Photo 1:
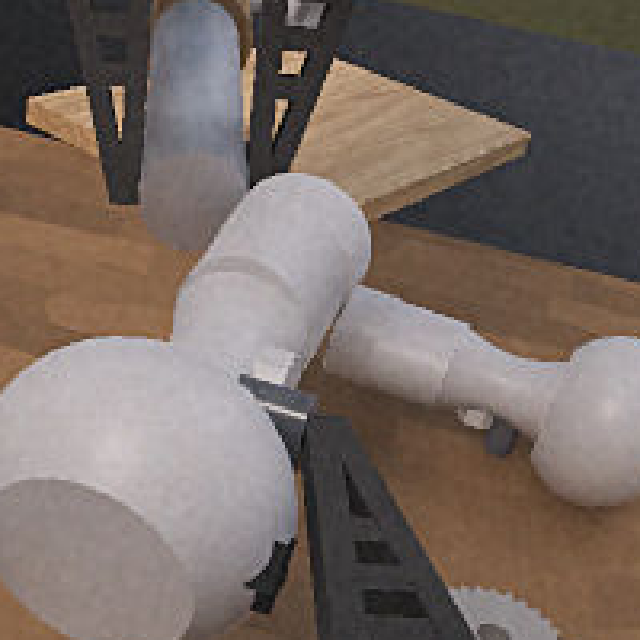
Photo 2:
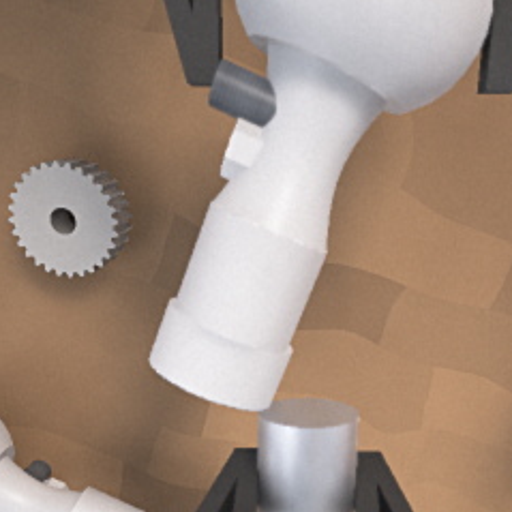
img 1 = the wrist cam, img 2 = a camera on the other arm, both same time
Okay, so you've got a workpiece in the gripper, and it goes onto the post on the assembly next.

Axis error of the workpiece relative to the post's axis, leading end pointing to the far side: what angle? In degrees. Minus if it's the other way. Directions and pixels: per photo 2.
-1
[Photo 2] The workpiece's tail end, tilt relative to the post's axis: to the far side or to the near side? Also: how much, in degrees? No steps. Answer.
1° to the far side
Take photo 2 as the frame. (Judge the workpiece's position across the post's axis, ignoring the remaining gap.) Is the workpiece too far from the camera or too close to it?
Too far from the camera, by 3.3 mm.
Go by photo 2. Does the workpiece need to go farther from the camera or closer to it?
Closer to the camera, by 3.3 mm.
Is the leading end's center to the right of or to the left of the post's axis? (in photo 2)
Left
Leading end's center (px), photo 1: (302, 238)
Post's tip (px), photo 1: (193, 202)
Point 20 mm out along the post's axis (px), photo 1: (193, 278)
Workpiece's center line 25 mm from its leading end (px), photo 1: (240, 333)
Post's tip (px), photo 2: (308, 412)
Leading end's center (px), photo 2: (210, 382)
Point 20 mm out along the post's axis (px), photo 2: (311, 280)
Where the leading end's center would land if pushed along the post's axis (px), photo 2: (210, 405)
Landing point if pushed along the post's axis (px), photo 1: (300, 225)
